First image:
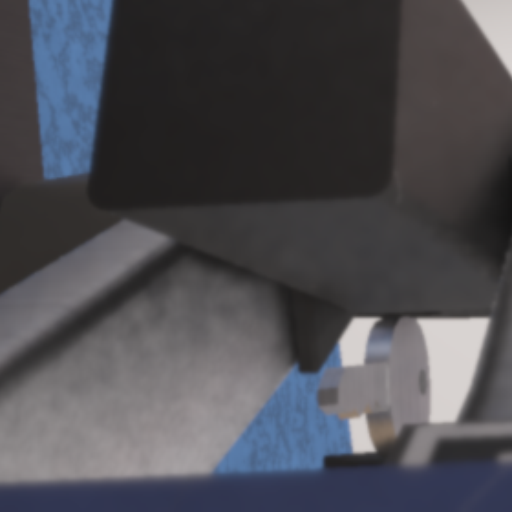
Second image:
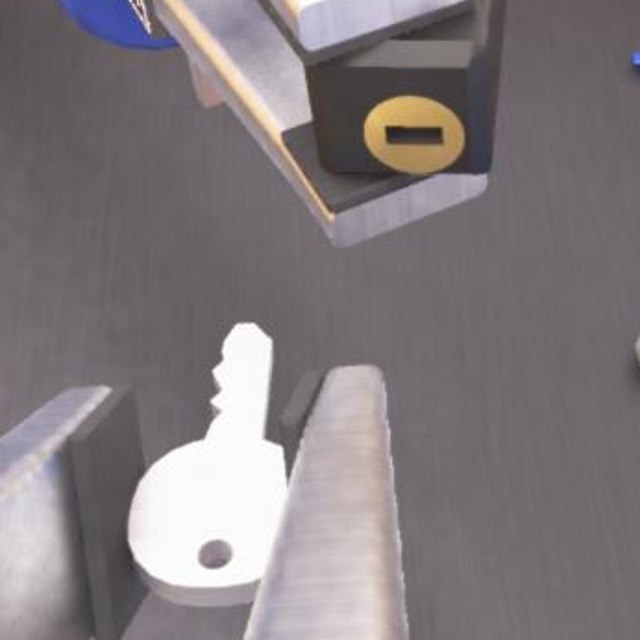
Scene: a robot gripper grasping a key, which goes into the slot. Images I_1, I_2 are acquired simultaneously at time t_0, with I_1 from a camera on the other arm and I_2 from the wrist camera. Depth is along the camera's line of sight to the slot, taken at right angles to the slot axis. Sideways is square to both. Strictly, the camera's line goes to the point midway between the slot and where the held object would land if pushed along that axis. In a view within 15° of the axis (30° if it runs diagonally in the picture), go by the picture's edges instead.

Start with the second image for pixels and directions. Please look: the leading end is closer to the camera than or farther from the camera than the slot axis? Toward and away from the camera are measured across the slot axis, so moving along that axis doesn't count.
farther

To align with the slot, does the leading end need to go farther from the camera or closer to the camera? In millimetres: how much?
22.4 mm closer

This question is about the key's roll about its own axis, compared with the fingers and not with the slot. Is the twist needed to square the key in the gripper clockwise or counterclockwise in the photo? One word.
counterclockwise

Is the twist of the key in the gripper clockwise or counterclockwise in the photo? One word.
clockwise

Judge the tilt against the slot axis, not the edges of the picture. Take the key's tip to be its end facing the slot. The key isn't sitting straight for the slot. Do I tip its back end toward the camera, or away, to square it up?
Away

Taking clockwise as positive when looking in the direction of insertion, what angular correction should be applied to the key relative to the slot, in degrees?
-3°

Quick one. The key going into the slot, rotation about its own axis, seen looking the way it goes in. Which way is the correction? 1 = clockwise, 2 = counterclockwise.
2

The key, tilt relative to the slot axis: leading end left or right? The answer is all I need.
left

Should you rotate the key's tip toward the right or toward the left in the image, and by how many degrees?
Toward the right, 5°
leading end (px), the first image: (327, 396)
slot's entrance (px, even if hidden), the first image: (433, 198)
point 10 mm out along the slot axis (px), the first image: (452, 213)
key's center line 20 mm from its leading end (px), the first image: (379, 388)
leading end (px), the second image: (246, 331)
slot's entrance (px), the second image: (414, 135)
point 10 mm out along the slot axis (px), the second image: (405, 188)
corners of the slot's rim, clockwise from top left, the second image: (384, 125), (442, 126), (443, 145), (386, 144)
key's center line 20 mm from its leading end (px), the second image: (230, 455)
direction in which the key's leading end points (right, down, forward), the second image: [-0.06, -0.64, 0.77]
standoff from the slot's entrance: 18.7 mm
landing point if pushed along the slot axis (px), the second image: (272, 229)
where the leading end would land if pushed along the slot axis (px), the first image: (276, 386)

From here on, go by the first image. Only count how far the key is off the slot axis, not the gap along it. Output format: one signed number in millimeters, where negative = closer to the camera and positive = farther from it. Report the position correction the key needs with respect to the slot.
-6.8
